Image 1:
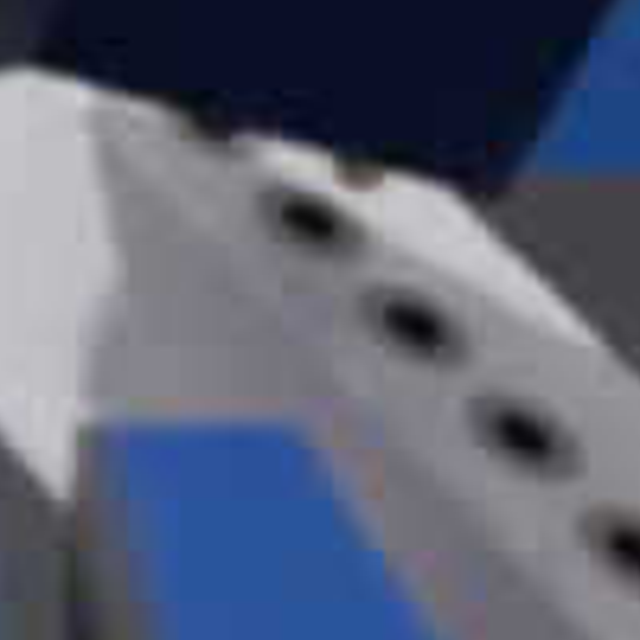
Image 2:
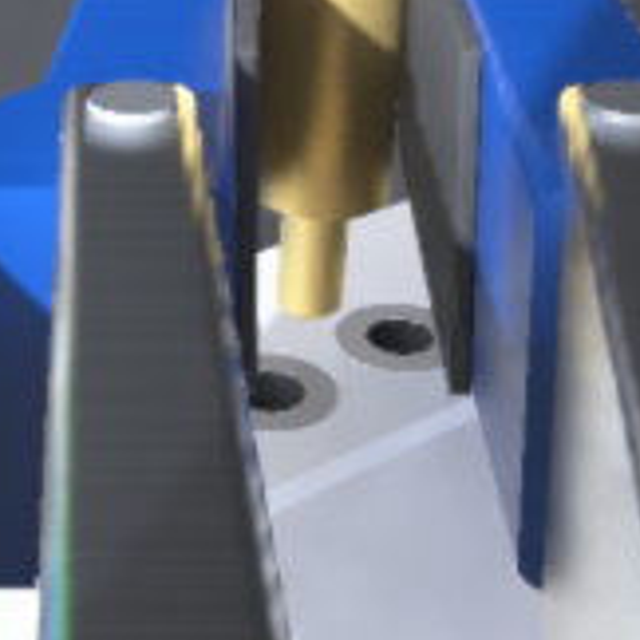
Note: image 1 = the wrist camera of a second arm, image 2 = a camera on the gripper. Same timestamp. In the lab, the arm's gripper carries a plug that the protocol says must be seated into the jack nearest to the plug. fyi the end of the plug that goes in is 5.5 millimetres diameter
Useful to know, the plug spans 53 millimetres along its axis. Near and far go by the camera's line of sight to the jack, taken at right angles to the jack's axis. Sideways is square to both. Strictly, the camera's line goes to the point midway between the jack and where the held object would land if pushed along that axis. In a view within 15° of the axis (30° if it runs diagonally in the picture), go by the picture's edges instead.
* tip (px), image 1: [352, 179]
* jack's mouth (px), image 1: [311, 221]
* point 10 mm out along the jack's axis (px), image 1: [356, 138]
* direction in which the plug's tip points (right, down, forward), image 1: [-0.31, 0.69, 0.65]
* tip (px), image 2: [308, 308]
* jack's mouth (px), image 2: [269, 391]
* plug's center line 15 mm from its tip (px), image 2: [322, 142]
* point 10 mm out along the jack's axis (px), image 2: [272, 284]
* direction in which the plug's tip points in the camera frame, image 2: [-0.06, 0.95, 0.30]
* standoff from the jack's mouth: 8 mm
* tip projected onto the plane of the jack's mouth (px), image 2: [304, 389]
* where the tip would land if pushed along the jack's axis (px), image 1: [318, 242]

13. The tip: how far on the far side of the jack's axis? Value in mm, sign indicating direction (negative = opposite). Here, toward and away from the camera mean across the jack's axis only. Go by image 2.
1

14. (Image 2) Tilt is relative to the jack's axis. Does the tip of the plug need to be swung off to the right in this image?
Yes.

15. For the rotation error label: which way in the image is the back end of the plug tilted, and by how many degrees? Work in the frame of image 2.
Right, 2°

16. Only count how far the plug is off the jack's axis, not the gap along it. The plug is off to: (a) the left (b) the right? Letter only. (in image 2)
b

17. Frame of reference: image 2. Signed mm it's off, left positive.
-3 mm
